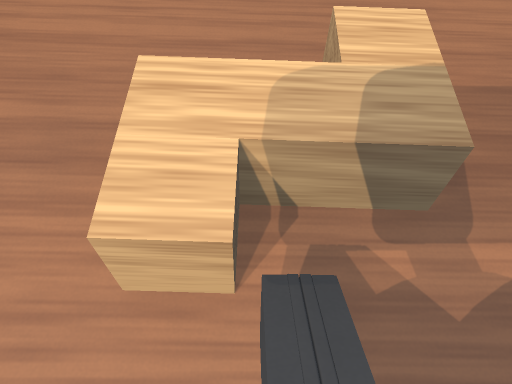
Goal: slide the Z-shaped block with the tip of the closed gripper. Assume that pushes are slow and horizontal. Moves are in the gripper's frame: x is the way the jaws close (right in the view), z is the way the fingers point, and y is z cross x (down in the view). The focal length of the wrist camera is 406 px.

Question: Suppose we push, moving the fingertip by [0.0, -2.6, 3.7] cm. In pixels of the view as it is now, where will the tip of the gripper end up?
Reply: [287, 130]

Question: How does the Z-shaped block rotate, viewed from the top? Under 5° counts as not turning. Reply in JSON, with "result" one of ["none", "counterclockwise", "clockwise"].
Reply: {"result": "none"}
